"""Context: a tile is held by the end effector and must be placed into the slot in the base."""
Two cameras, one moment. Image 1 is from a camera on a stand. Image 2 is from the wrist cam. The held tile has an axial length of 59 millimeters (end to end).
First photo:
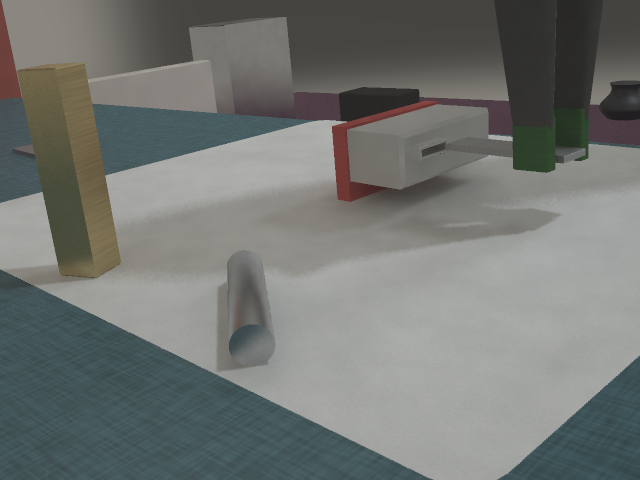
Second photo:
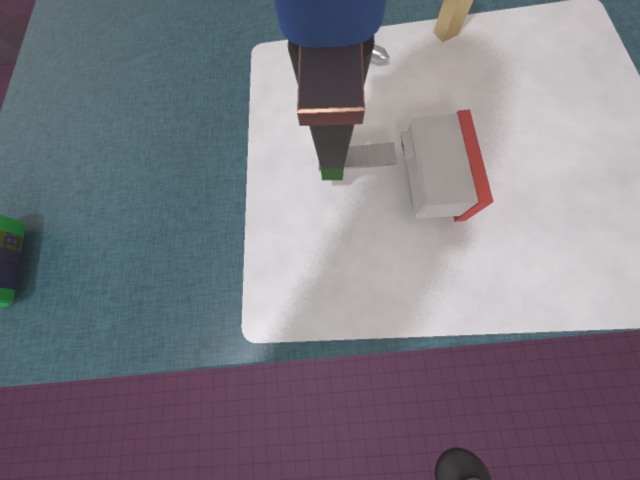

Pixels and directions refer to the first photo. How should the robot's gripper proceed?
Shift the tile 3.9 mm toward the bottom of the picture and 6.9 mm to the near side. Then push it straight in.
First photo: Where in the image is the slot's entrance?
(434, 149)
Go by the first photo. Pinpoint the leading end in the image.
(456, 143)
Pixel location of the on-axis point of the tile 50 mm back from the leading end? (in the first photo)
(555, 153)
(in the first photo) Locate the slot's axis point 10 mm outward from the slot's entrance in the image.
(451, 151)
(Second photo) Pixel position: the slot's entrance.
(402, 145)
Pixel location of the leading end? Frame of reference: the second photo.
(395, 153)
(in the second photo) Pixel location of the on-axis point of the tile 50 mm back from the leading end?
(329, 159)
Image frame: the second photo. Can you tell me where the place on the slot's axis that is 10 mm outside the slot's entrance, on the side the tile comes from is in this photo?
(389, 146)
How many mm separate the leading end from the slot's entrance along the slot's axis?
7.2 mm
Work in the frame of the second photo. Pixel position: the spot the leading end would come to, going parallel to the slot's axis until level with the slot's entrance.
(404, 152)
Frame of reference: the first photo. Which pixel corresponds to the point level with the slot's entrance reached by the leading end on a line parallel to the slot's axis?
(443, 142)
